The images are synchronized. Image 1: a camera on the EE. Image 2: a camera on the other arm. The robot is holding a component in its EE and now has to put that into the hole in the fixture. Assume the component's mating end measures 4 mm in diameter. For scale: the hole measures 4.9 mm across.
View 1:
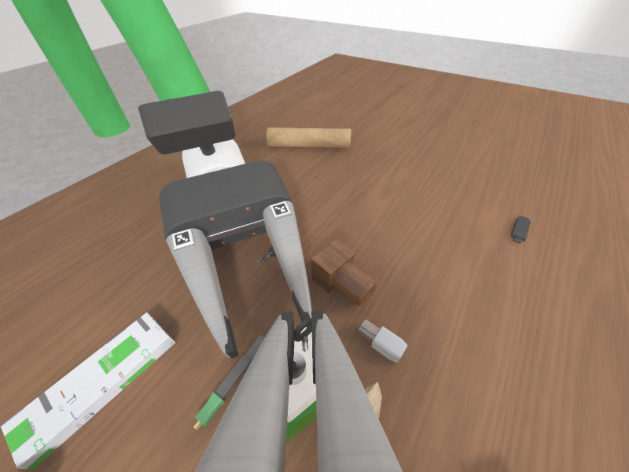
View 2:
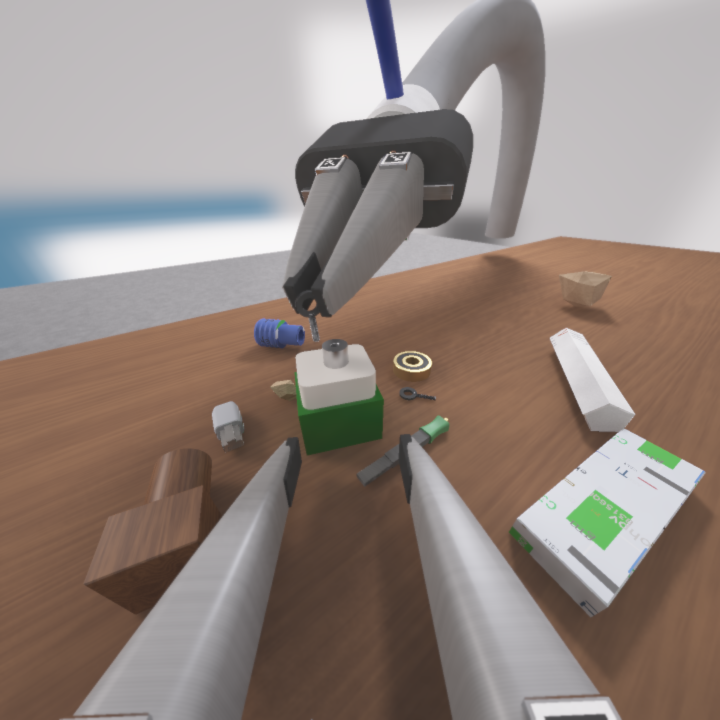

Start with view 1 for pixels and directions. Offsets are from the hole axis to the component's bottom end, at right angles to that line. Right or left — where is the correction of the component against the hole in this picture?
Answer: Left

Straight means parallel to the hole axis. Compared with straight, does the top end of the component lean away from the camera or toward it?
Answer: away

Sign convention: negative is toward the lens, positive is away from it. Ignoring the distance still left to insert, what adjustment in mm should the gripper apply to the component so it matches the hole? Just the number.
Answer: -5.6

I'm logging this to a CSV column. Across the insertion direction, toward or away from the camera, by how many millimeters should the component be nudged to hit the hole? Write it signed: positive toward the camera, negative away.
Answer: 5.6

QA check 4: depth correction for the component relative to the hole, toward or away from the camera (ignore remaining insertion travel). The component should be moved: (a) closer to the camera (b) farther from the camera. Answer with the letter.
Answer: a
